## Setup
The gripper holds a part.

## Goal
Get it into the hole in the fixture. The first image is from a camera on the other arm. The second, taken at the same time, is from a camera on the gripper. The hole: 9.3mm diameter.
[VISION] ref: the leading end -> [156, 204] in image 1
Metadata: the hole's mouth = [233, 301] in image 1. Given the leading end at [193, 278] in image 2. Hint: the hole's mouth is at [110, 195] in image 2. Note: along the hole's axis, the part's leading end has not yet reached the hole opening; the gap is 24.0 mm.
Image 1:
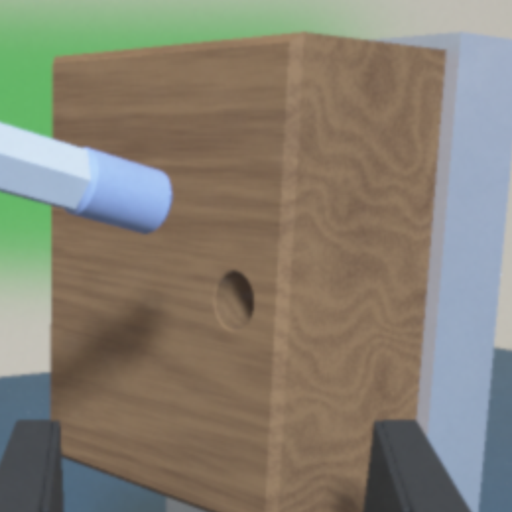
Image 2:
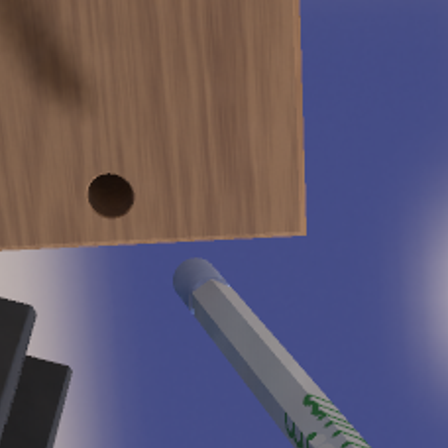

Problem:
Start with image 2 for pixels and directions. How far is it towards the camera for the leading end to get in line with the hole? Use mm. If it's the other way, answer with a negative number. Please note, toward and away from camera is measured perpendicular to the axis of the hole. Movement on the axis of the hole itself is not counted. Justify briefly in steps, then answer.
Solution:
Image 2: leading end at [193, 278], hole at [110, 195]
Image 1: leading end at [156, 204], hole at [233, 301]
Let g be the gap along the axis, d the offset away from image 2's camera, and s the offset to the right in image 2
s ≈ 16.4 mm
In image 2 it looks 14.0 mm out along the axis: 0.31 g + 0.95 d - 0.08 s = 14.0
In image 1 it looks 9.9 mm out along the axis: 0.74 g - 0.65 d - 0.15 s = 9.9
Solving: g = 24.0 mm, d = 8.3 mm
Answer: 8.3
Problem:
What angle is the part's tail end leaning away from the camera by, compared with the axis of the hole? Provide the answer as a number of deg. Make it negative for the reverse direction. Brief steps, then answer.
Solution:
Leading end at [193, 278]
50 mm back along its center line: [268, 370]
If it were straight, that would be at [202, 389]
The difference has a component of 15.9 px closer to the camera
At about 5.44 px/mm, that's 15.9 / 5.44 = 2.9 mm
Its tail end leans asin(2.9 / 50) = 3° that way, so its leading end points farther from the camera
Answer: -3
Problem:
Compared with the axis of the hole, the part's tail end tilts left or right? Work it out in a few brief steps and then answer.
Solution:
Leading end at [193, 278]
50 mm back along its center line: [268, 370]
If it were straight, that would be at [202, 389]
The difference has a component of 66.1 px right
At about 6.02 px/mm, that's 66.1 / 6.02 = 11.0 mm
Its tail end leans asin(11.0 / 50) = 13° that way, so its leading end points left
Answer: right
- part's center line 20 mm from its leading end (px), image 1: [34, 168]
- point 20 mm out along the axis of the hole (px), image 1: [134, 307]
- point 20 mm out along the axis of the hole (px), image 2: [108, 228]
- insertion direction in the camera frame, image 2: [-0.15, -0.52, 0.84]
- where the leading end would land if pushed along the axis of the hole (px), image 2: [190, 236]
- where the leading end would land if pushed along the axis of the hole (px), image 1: [280, 204]
